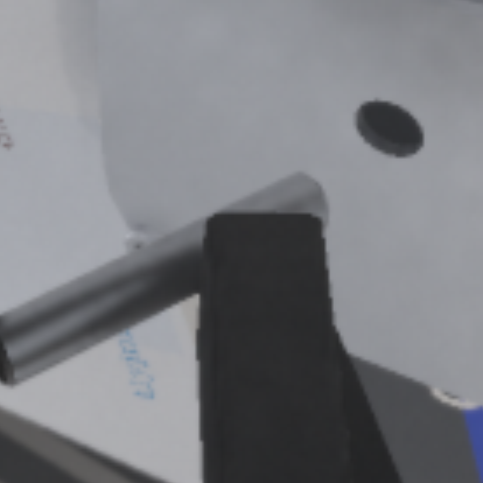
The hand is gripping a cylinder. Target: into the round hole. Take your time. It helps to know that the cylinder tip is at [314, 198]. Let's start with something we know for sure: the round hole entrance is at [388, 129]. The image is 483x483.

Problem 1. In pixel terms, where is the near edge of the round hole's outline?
[401, 107]

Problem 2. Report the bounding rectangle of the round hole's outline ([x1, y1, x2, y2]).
[354, 100, 424, 157]

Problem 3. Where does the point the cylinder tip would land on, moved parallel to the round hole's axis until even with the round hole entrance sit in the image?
[368, 105]

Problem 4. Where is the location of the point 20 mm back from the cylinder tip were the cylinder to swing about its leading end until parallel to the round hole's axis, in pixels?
[215, 368]

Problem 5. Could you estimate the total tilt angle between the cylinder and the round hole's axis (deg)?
30
